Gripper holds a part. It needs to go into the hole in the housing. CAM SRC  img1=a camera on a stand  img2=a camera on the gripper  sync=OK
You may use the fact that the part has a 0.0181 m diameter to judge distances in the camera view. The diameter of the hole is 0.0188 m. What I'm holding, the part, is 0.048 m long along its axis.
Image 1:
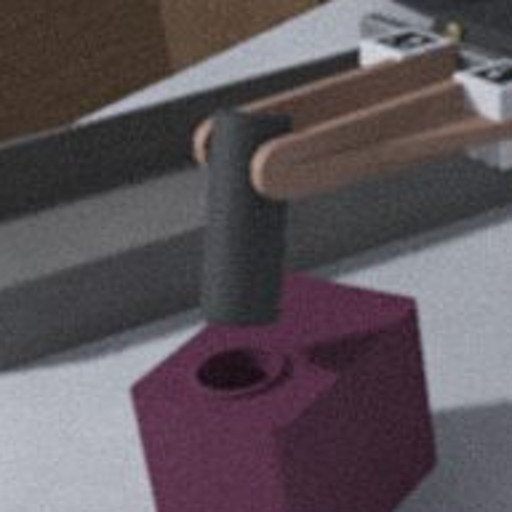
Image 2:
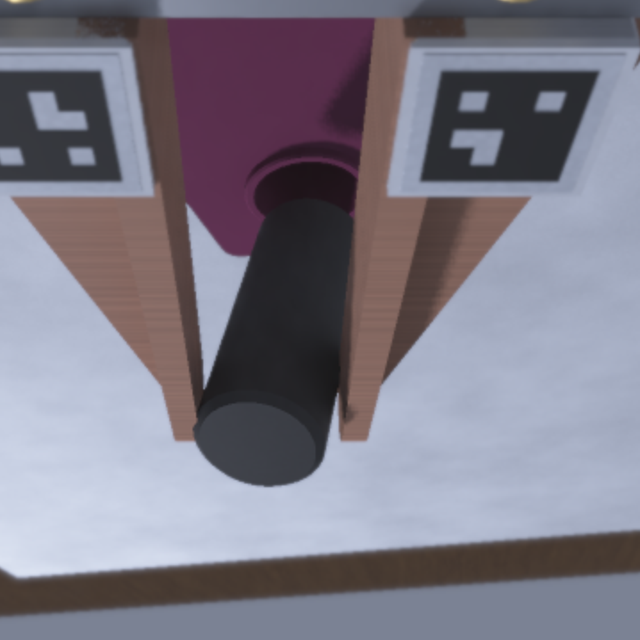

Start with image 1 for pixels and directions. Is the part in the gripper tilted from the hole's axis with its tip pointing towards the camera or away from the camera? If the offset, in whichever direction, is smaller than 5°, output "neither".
Towards
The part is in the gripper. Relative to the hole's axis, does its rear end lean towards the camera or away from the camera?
Away
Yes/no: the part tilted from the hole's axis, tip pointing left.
Yes
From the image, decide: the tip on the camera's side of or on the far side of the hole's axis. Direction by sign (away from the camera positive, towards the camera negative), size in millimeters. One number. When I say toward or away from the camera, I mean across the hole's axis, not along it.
1.2
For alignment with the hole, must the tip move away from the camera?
No
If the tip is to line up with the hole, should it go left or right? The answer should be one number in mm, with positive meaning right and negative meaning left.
-2.5
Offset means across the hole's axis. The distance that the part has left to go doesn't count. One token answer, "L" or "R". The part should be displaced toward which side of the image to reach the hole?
L
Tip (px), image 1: (240, 321)
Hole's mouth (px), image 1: (237, 368)
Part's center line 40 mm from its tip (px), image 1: (250, 148)
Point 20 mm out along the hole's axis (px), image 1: (223, 294)
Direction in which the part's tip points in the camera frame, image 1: [-0.08, 0.99, 0.07]
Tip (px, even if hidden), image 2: (312, 242)
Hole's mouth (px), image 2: (307, 196)
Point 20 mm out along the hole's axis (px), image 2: (312, 296)
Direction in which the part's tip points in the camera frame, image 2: [0.18, -0.71, 0.68]
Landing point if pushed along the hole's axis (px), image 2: (309, 186)
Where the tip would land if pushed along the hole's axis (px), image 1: (248, 363)
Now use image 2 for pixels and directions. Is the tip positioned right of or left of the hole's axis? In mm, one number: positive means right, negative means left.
0.4
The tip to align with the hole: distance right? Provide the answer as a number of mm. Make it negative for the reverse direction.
-0.4
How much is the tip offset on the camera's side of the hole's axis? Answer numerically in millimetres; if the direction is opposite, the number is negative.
2.8
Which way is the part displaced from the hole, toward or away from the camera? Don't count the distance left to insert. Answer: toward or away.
toward
